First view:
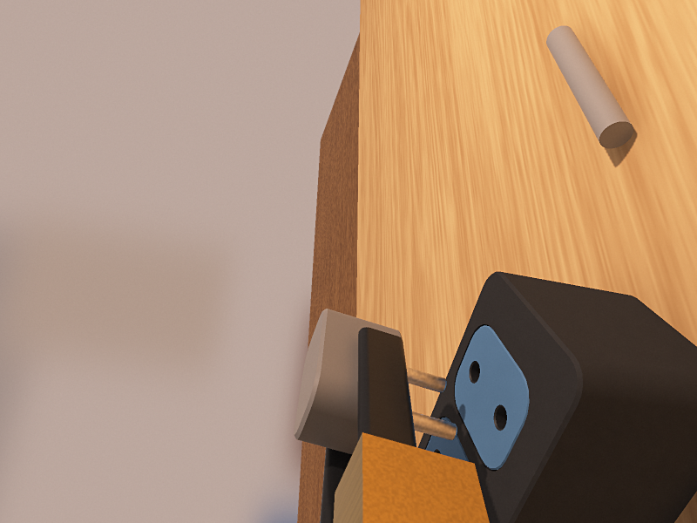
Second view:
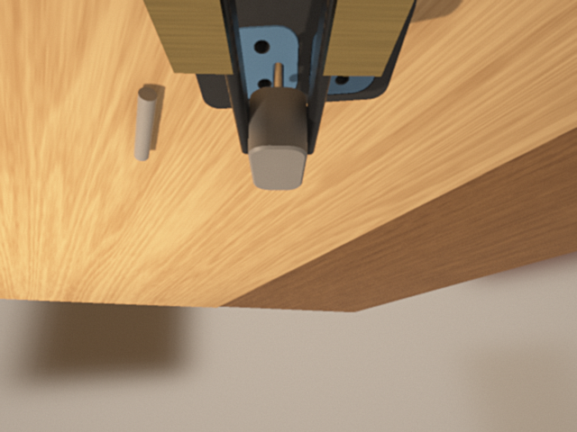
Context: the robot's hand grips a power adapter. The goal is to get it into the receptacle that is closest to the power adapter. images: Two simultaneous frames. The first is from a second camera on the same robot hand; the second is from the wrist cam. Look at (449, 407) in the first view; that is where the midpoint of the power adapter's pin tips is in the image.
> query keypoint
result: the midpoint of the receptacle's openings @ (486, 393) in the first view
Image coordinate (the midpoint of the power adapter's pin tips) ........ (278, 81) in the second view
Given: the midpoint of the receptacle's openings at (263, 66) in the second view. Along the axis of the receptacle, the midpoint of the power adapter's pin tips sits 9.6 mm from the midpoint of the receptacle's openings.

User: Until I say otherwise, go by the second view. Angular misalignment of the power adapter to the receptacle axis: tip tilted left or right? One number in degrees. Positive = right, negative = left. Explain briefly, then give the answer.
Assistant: Tip at (278, 81)
30 mm back along its center line: (277, 149)
If it were straight, that would be at (283, 142)
The difference has a component of 6.4 px left
At about 2.66 px/mm, that's 6.4 / 2.66 = 2.4 mm
Its rear end leans asin(2.4 / 30) = 5° that way, so its tip points right
Final answer: 5
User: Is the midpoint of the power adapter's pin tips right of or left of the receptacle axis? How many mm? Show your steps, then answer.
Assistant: Tip at (278, 81), receptacle at (263, 66)
Gap along the axis ≈ 9.6 mm
Pushed straight in, it lands at (276, 64)
Its miss has a component of 13.3 px right
Scale that way ≈ 2.4 px/mm
Offset = 13.3 / 2.4 = 5.5 mm
Final answer: Right, 5.5 mm
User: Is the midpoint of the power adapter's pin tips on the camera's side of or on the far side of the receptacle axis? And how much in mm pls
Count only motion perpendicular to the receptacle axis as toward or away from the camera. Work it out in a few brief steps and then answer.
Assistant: The second view: tip at (278, 81), receptacle at (263, 66)
The first view: tip at (449, 407), receptacle at (486, 393)
Let g be the gap along the axis, d the offset away from the second view's camera, and s the offset to the right in the second view
s ≈ 5.5 mm
In the second view it looks 5.7 mm out along the axis: 0.67 g + 0.75 d - 0.02 s = 5.7
In the first view it looks 4.9 mm across the axis (down is positive): -0.58 d + 0.82 s = 4.9
Solving: g = 9.4 mm, d = -0.7 mm
Final answer: Camera's side, 0.7 mm
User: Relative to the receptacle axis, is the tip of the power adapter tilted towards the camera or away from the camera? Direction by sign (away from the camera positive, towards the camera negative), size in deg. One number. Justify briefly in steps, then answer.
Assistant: If it were straight, the power adapter would be seen about 44° from end-on
It's seen about 53° from end-on
Its rear end leans 53 - 44 = 9° away from the camera, so its tip points towards the camera
Final answer: -9
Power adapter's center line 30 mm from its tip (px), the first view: (344, 377)
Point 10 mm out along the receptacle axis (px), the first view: (453, 389)
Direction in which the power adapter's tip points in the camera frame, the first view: [0.94, 0.30, 0.13]
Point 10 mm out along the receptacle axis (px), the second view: (264, 84)
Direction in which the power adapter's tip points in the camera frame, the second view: [0.00, -0.97, 0.25]
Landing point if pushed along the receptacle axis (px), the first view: (480, 411)
